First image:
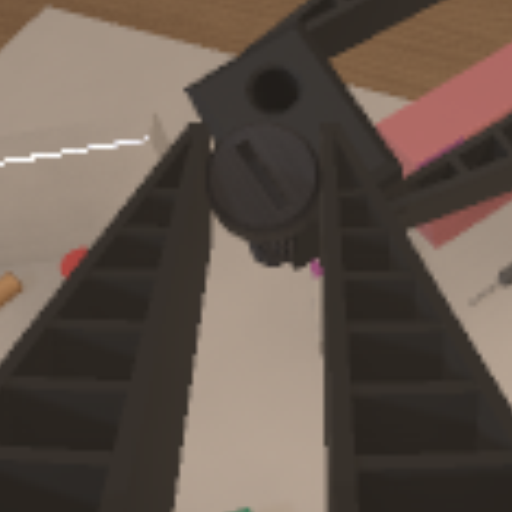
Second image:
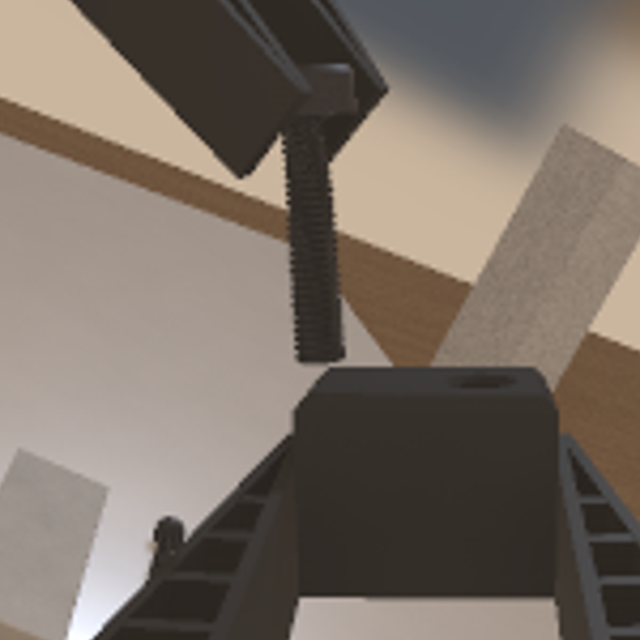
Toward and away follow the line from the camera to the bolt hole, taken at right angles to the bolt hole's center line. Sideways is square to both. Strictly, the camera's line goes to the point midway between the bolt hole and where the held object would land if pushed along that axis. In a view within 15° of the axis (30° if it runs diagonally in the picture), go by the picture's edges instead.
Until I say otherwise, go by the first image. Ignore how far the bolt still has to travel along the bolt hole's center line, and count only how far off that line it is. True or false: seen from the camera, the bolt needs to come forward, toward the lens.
False
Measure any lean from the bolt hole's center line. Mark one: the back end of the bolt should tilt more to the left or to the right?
left
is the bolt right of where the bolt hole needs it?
no
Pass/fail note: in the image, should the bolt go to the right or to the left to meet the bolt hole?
To the right
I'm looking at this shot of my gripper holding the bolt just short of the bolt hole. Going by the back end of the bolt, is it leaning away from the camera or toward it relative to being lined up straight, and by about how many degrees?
Toward the camera, 2.0°
